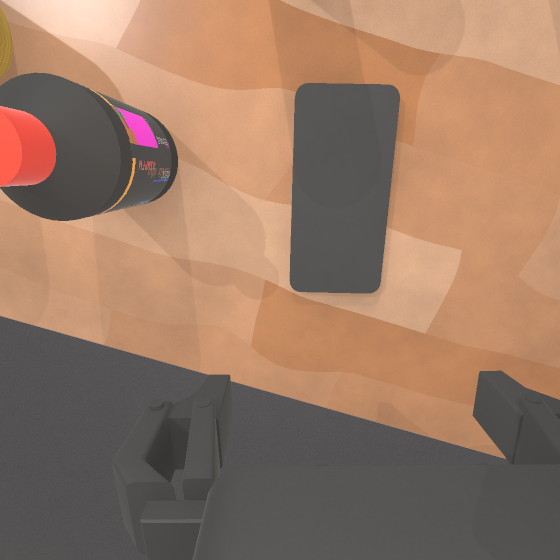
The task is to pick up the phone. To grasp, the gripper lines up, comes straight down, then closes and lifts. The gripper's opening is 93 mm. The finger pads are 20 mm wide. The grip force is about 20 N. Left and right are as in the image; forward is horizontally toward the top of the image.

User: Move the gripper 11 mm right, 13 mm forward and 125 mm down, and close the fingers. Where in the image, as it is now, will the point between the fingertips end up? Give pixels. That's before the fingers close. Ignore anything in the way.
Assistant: [337, 274]

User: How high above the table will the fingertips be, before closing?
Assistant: 14 mm

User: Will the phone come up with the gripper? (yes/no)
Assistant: no
